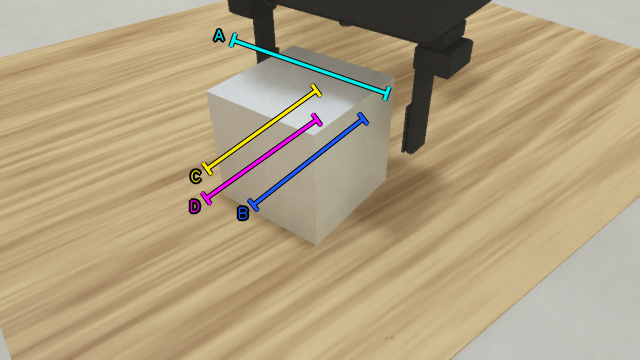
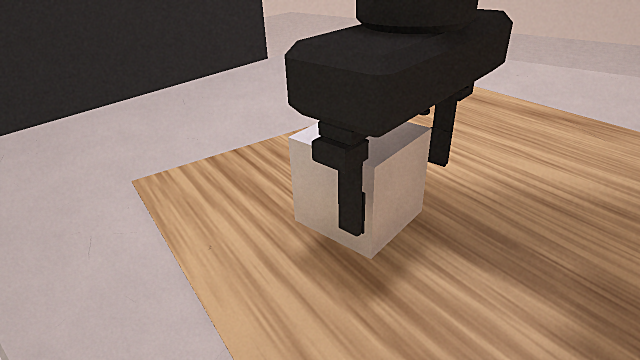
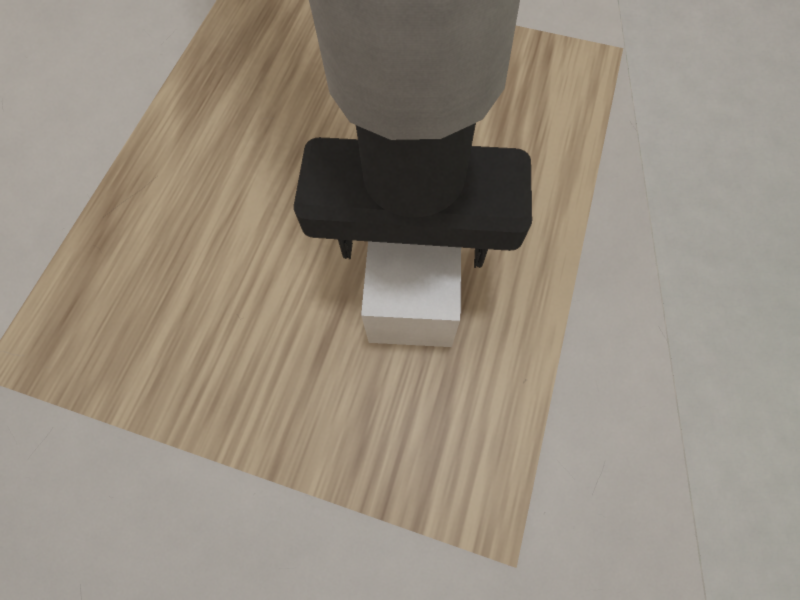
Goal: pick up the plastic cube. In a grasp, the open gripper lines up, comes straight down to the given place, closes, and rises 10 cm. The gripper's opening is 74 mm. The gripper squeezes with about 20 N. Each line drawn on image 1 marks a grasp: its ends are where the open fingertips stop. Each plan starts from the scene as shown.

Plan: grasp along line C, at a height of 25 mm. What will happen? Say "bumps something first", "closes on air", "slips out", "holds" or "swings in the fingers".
holds

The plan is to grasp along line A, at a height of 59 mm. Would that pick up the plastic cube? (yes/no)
no
